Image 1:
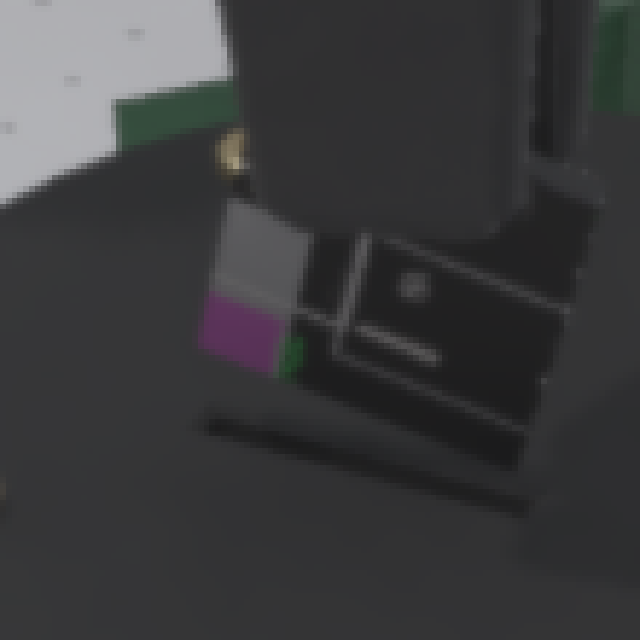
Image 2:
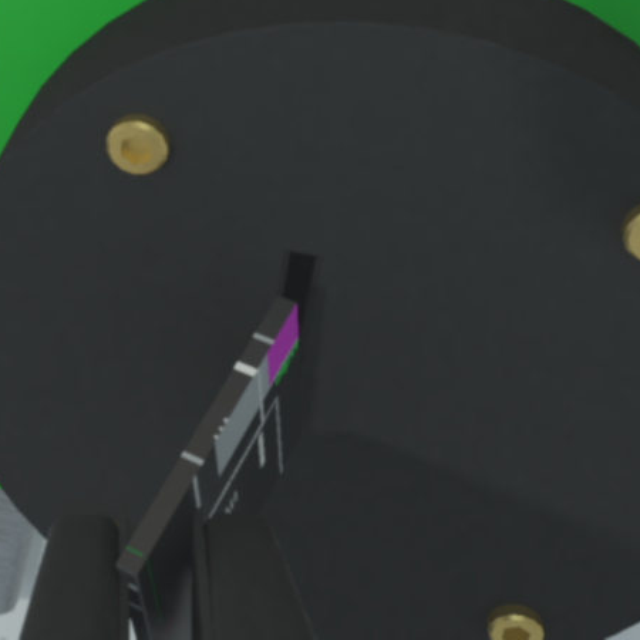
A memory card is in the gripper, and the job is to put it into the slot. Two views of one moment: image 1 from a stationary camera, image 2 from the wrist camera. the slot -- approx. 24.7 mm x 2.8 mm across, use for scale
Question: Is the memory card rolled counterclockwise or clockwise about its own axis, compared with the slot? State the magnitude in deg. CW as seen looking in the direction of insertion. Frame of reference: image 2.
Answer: 6 deg counterclockwise

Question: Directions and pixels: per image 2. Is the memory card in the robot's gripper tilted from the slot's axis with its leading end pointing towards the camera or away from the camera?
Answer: towards

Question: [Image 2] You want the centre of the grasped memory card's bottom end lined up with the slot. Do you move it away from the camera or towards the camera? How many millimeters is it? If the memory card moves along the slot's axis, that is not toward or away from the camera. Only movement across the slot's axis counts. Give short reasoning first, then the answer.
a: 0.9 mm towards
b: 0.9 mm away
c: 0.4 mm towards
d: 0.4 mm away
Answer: Image 2: leading end at (291, 367), slot at (286, 346)
Image 1: leading end at (360, 399), slot at (366, 459)
Let g be the gap along the axis, d the offset away from image 2's camera, and s the offset to the right in image 2
s ≈ 0.7 mm
In image 2 it looks 2.1 mm out along the axis: 0.65 g + 0.76 d = 2.1
In image 1 it looks 4.1 mm out along the axis: 0.84 g - 0.19 d + 0.51 s = 4.1
Solving: g = 4.3 mm, d = -0.9 mm
Answer: b
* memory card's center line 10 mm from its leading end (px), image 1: (382, 318)
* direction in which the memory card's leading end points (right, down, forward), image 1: [-0.16, 0.37, 0.92]
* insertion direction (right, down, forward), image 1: [-0.03, 0.72, 0.69]
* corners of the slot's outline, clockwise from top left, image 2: (289, 255), (316, 260), (284, 430), (259, 425)
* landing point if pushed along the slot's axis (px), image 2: (294, 341)
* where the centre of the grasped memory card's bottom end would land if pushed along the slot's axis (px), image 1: (359, 451)

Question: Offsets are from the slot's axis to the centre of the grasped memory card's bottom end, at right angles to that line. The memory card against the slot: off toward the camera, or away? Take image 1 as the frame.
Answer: away

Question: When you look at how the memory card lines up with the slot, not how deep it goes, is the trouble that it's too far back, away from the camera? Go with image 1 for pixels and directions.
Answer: Yes

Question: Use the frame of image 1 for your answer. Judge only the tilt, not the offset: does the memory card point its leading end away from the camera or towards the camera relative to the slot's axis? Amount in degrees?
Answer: 24 deg away
